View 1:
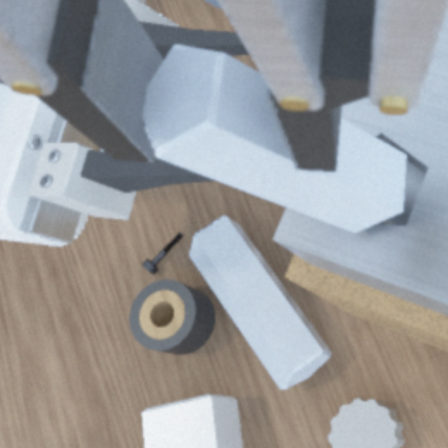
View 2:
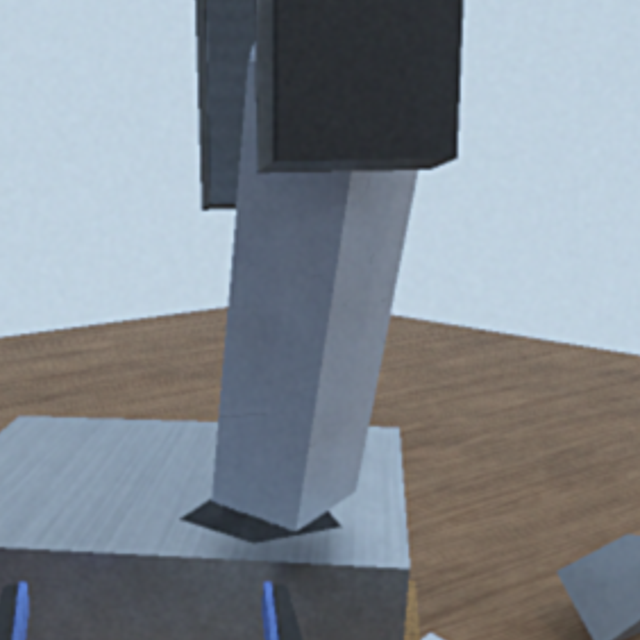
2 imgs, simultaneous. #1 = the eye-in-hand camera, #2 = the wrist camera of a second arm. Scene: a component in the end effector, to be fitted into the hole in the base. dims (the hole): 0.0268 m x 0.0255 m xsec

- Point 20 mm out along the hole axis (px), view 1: [361, 160]
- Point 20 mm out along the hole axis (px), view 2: [265, 395]
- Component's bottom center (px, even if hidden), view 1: [373, 187]
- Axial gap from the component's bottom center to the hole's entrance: 4.8 mm
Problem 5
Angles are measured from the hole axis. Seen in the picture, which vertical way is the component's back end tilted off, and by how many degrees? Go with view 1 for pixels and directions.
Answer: Up, 2°
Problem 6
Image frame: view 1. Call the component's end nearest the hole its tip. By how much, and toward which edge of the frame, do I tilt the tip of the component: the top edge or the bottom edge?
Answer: 2° toward the top edge
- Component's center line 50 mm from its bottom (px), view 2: [317, 195]
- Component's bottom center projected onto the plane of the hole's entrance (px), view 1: [377, 192]
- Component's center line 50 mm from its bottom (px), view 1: [245, 127]
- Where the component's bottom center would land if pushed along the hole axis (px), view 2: [277, 514]
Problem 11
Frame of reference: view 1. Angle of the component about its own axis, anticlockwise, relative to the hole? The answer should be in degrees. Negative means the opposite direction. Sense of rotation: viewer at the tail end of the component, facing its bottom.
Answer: 18
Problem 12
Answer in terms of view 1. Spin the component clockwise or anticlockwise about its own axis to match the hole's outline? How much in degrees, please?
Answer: Clockwise, 18°
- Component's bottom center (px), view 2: [278, 486]
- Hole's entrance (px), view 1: [378, 182]
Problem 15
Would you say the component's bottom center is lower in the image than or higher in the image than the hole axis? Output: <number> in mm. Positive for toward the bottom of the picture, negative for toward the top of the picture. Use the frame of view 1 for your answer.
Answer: 2.6
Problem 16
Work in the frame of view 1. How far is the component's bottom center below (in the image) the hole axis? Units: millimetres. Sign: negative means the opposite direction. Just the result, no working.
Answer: 2.6
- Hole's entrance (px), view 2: [261, 514]
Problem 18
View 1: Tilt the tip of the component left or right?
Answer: Left
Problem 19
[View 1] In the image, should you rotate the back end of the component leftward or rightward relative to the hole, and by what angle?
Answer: Rightward, 21°
